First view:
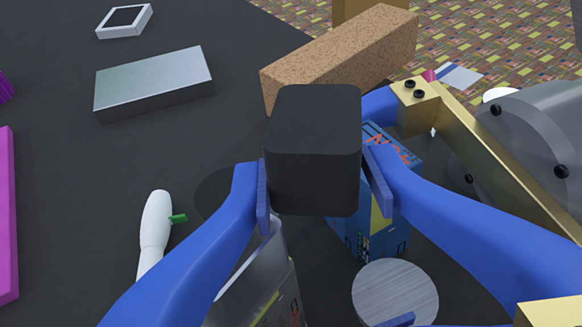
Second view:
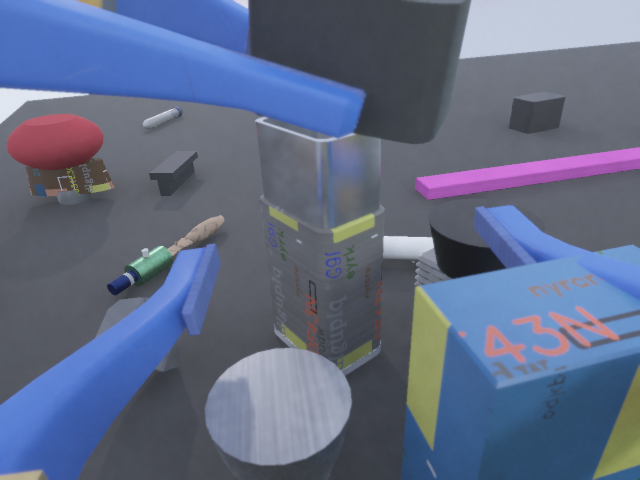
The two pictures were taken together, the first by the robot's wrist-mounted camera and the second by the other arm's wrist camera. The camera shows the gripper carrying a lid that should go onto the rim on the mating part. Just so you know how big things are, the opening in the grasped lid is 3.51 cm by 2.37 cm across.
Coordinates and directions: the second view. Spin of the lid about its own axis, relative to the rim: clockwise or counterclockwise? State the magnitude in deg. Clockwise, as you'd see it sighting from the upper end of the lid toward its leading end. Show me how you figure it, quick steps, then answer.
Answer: Across its leading end, its midline runs from (272, 98) to (441, 126)
Matched to the rim, that would run from (299, 90) to (419, 139)
So it's rolled about 30° counterclockwise
=> counterclockwise, 30 deg
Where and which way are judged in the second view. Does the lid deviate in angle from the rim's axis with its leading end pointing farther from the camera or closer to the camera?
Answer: farther
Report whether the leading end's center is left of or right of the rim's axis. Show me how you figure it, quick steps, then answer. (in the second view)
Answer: Leading end at (351, 111), rim at (316, 122)
Gap along the axis ≈ 10.6 mm
Pushed straight on, it lands at (352, 160)
Its miss has a component of 34.3 px right
Scale that way ≈ 3.95 px/mm
Offset = 34.3 / 3.95 = 8.7 mm
=> right
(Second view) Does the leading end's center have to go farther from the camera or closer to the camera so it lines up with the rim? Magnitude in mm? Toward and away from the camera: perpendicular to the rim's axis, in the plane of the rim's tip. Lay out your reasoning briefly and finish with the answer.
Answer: The second view: leading end at (351, 111), rim at (316, 122)
The first view: leading end at (317, 174), rim at (223, 244)
Let g be the gap along the axis, d the offset away from the second view's camera, and s the offset to the right in the second view
s ≈ 8.7 mm
In the second view it looks 1.9 mm out along the axis: 0.97 g + 0.24 d - 0.01 s = 1.9
In the first view it looks 34.8 mm across the axis (right is positive): -0.98 d + 0.18 s = 34.8
Solving: g = 10.4 mm, d = -33.9 mm
=> farther, 33.9 mm
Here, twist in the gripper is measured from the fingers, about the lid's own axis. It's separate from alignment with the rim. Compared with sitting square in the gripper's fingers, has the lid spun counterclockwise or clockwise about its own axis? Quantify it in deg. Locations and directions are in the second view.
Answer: clockwise, 11 deg
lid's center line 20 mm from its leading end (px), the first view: (315, 121)
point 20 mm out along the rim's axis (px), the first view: (207, 203)
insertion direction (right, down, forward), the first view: [0.11, 0.71, 0.70]
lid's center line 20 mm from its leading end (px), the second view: (361, 3)
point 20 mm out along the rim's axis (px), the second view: (312, 47)
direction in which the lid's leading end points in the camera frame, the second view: [-0.05, 0.84, 0.54]
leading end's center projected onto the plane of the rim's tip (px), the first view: (319, 196)
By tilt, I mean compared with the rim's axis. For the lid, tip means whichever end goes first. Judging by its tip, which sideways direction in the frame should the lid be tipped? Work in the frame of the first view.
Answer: Right
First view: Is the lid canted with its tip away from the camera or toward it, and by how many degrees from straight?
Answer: Tip toward the camera, 5°
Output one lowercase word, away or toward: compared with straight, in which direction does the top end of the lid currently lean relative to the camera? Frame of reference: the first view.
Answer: away
